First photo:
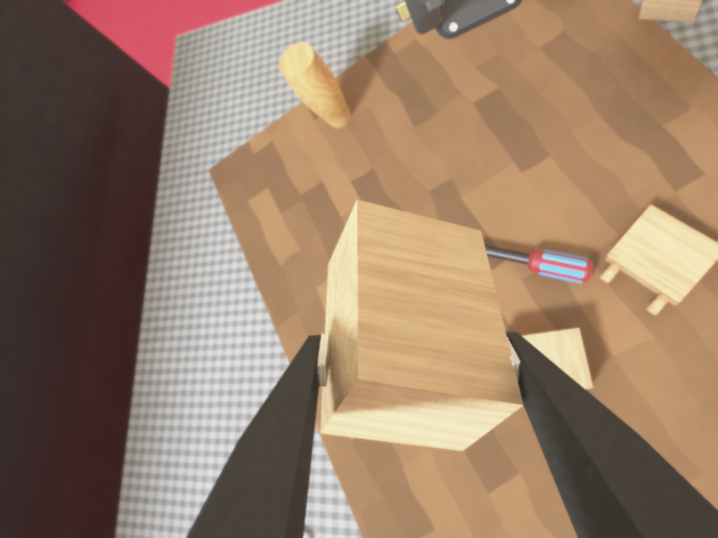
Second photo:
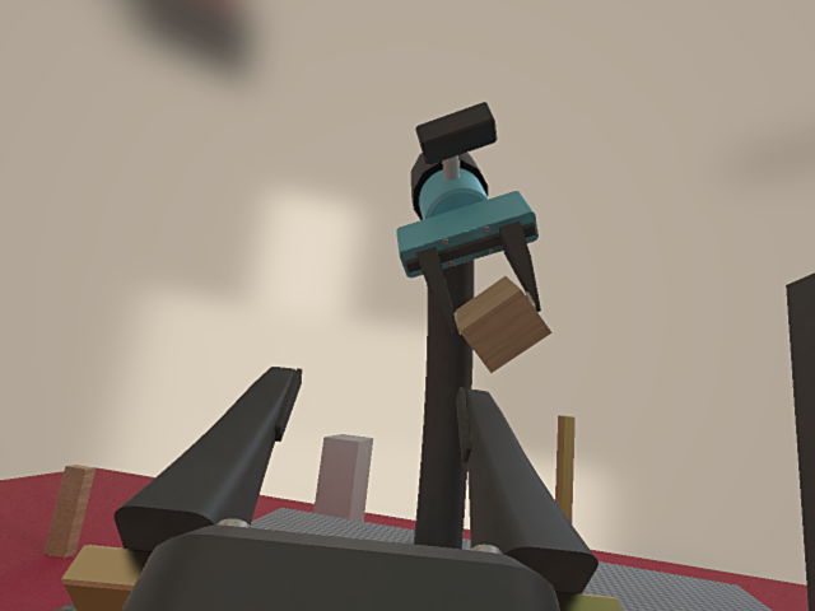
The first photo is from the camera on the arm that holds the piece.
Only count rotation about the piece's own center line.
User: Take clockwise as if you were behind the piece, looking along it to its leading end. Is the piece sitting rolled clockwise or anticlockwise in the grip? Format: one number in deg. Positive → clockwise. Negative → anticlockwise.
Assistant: 20

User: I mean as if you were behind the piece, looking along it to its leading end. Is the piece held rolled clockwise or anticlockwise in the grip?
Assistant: clockwise

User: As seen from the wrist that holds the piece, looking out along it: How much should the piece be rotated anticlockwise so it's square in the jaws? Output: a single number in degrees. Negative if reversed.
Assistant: 20

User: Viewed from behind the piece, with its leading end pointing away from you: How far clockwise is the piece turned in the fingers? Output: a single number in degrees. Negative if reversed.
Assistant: 20
